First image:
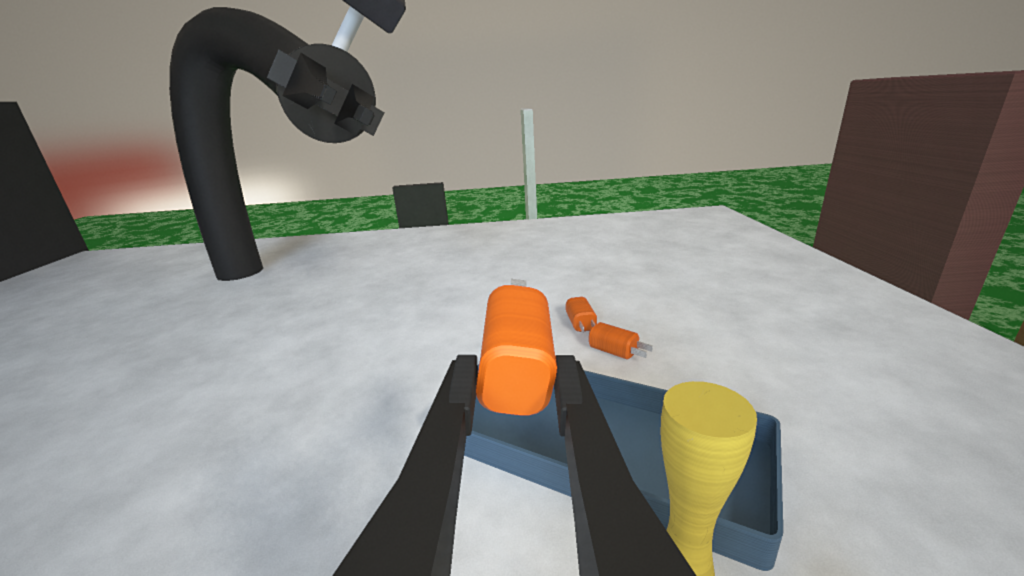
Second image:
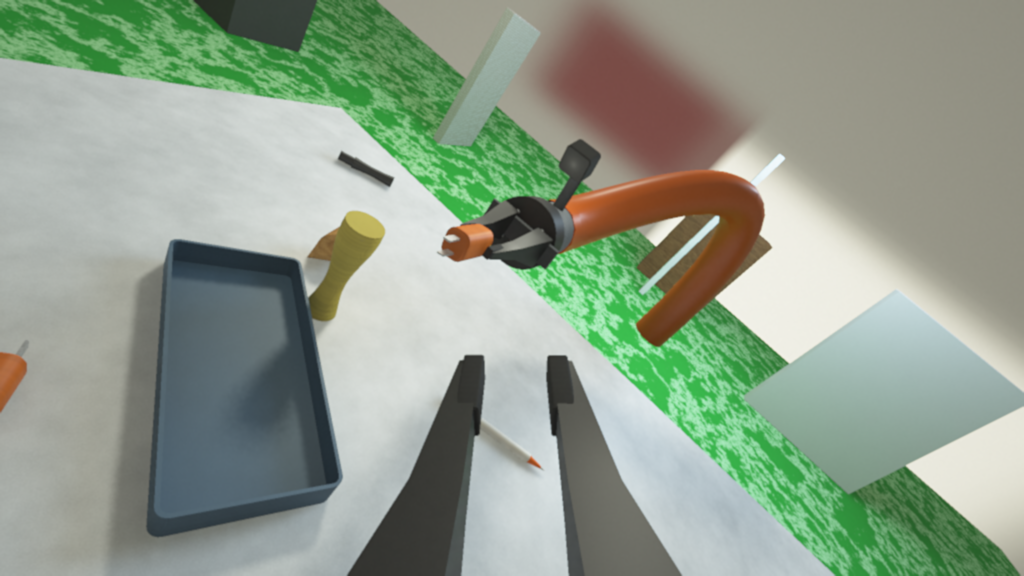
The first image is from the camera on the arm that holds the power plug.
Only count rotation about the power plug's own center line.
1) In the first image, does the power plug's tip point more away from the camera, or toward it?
away

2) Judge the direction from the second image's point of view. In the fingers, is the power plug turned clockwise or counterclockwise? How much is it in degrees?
counterclockwise, 8°

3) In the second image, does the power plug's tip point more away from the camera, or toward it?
toward

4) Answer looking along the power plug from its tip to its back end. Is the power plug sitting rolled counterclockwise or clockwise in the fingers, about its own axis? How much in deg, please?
counterclockwise, 8°
